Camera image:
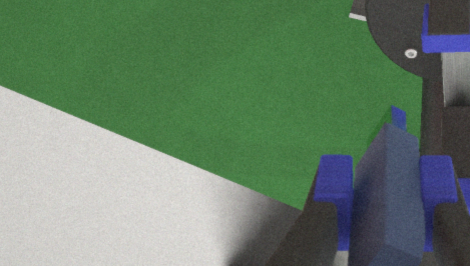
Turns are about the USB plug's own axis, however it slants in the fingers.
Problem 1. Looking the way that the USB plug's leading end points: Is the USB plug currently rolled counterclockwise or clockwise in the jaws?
Clockwise
